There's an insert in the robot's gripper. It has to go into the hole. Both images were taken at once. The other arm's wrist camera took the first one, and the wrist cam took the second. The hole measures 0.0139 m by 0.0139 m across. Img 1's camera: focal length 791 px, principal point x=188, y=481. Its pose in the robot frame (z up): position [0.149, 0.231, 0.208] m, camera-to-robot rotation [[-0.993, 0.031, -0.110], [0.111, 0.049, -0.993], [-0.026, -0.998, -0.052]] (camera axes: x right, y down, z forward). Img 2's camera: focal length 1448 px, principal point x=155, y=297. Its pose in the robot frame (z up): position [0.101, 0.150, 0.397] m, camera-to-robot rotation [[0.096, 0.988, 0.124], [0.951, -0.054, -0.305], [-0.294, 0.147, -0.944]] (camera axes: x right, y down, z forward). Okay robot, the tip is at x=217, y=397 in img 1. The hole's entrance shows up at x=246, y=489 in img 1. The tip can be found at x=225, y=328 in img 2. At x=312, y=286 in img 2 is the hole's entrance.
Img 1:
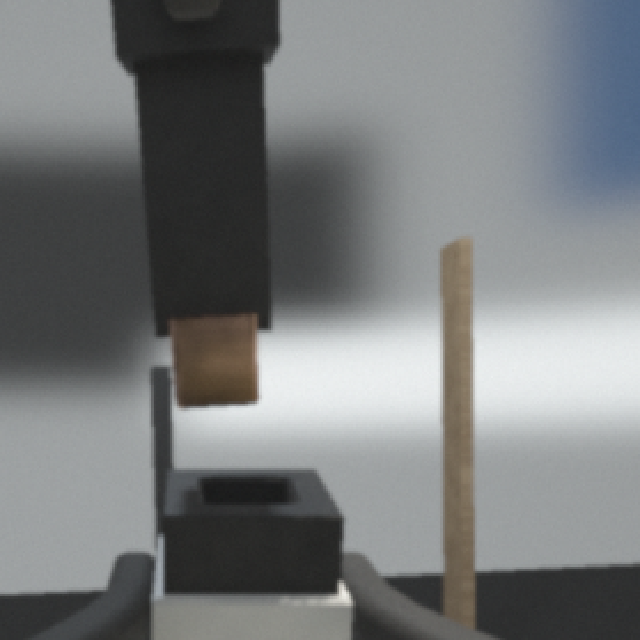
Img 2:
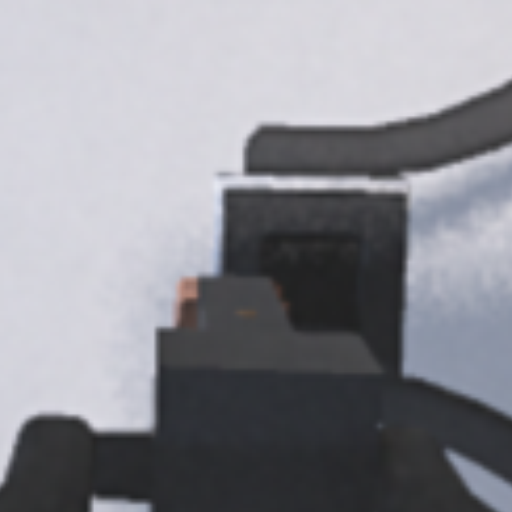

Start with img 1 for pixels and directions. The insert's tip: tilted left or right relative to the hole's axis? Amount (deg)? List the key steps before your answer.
Tip at x=217, y=397
50 mm back along its center line: x=198, y=59
If it were straight, that would be at x=220, y=63
The difference has a component of 21.6 px left
At about 6.84 px/mm, that's 21.6 / 6.84 = 3.2 mm
Its tail end leans asin(3.2 / 50) = 4° that way, so its tip points right
So: 4° right
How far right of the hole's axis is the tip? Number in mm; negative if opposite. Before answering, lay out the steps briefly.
Tip at x=217, y=397, hole at x=246, y=489
Gap along the axis ≈ 12.6 mm
Pushed straight in, it lands at x=216, y=470
Its miss has a component of 30.7 px left
Scale that way ≈ 6.14 px/mm
Offset = 30.7 / 6.14 = 5.0 mm
So: -5.0
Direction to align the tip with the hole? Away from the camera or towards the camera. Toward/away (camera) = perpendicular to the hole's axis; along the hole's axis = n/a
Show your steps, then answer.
Tip at x=217, y=397, hole at x=246, y=489
Gap along the axis ≈ 12.6 mm
Pushed straight in, it lands at x=216, y=470
Its miss has a component of 19.0 px away from the camera
Scale that way ≈ 1.66 px/mm
Offset = 19.0 / 1.66 = 11.4 mm
So: towards
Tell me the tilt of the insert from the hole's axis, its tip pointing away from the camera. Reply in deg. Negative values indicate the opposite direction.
+5
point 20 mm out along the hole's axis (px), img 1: x=249, y=361
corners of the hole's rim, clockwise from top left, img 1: x=201, y=477, x=286, y=477, x=297, y=503, x=203, y=503
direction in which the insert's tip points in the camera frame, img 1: [0.07, 0.94, 0.35]
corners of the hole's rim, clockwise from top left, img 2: x=263, y=234, x=364, y=237, x=361, y=337, x=260, y=334
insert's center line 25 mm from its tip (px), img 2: x=236, y=376
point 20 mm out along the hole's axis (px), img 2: x=318, y=305
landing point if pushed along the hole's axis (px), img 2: x=227, y=314
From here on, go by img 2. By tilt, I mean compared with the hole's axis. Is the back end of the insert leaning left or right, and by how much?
Right, 4°
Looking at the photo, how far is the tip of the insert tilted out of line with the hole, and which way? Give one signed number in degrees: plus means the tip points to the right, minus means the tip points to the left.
-4°
